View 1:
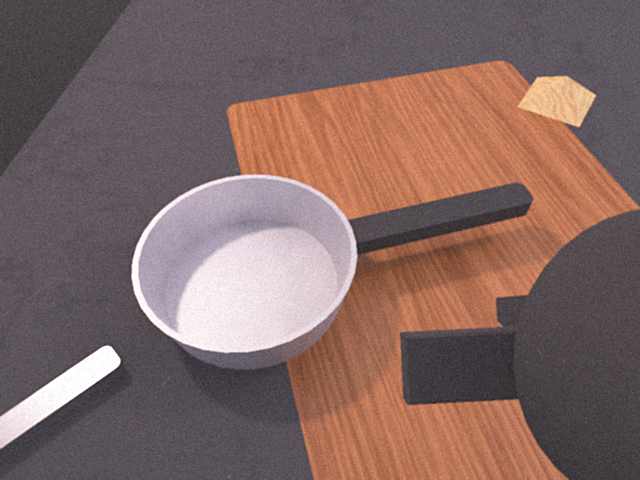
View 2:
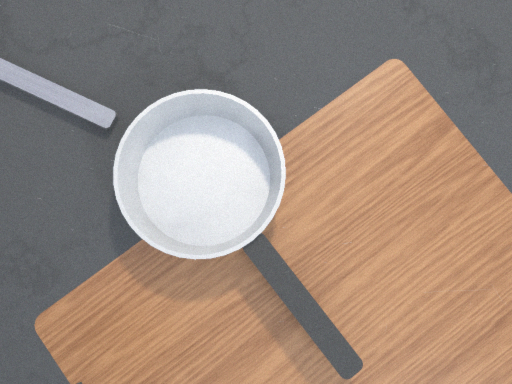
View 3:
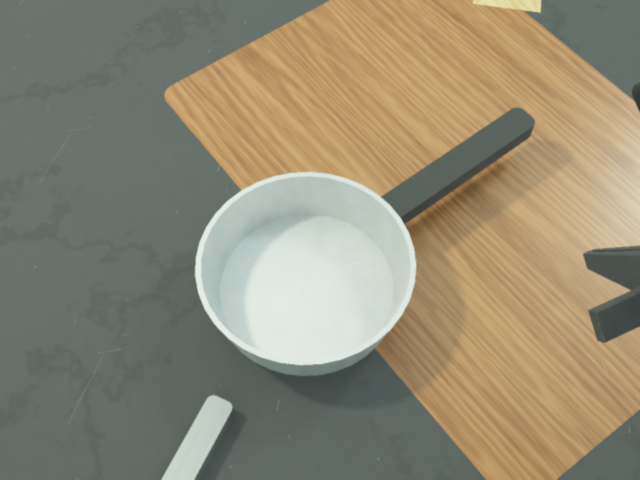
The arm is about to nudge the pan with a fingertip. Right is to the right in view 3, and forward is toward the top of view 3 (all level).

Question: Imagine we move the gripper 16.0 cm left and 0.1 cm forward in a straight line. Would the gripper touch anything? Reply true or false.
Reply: false
